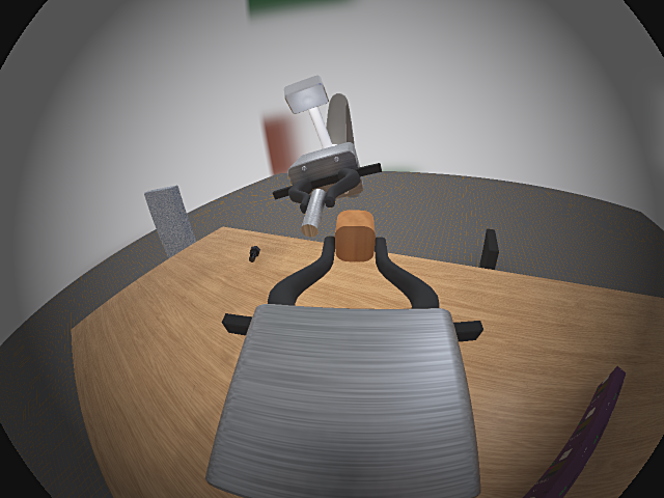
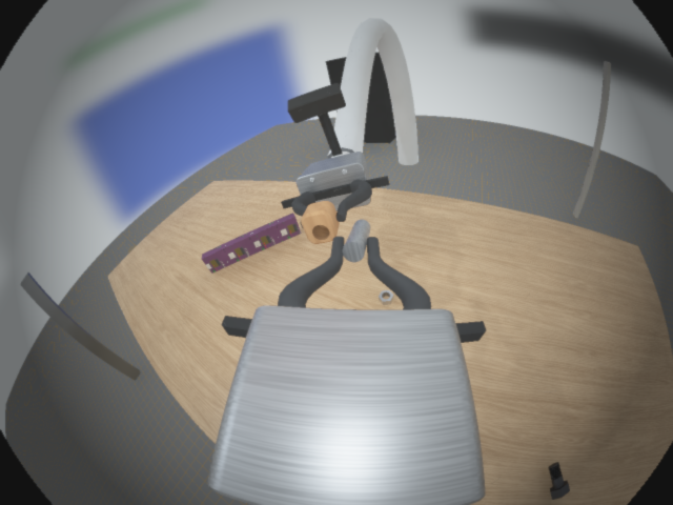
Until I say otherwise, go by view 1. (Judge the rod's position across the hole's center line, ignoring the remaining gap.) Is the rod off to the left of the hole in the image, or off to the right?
It's off to the left.
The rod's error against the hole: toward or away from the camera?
Away
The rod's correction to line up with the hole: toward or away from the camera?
Toward
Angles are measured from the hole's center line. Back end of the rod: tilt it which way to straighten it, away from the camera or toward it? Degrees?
Away from the camera, 11°
